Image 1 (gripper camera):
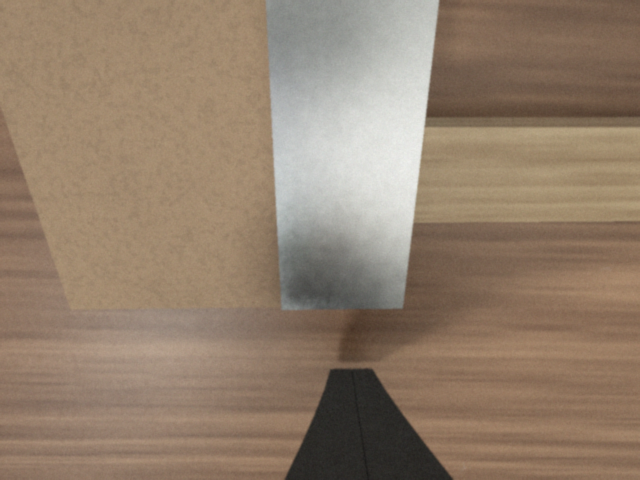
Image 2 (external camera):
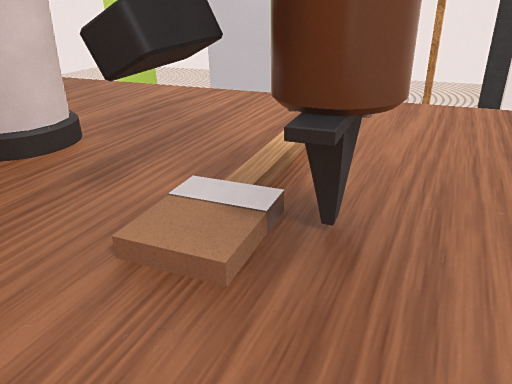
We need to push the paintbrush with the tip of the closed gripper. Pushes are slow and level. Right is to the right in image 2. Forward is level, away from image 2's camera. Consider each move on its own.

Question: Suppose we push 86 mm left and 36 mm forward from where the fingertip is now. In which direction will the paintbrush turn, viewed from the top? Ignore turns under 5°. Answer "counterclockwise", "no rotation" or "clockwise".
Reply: clockwise

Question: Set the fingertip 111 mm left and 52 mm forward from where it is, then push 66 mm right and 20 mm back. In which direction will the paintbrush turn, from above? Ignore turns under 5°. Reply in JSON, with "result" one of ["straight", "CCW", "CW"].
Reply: {"result": "straight"}

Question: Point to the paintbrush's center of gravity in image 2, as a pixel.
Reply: [238, 191]

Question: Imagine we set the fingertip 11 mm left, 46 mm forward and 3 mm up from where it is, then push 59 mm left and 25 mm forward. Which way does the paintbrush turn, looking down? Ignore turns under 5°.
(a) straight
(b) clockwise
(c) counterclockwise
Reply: c

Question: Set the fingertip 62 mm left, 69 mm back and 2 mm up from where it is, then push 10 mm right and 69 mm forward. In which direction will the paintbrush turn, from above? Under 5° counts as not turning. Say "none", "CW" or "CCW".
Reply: none

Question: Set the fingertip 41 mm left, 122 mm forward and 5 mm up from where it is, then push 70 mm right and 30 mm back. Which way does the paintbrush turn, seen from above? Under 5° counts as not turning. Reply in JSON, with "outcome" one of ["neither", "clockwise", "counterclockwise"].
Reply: {"outcome": "clockwise"}
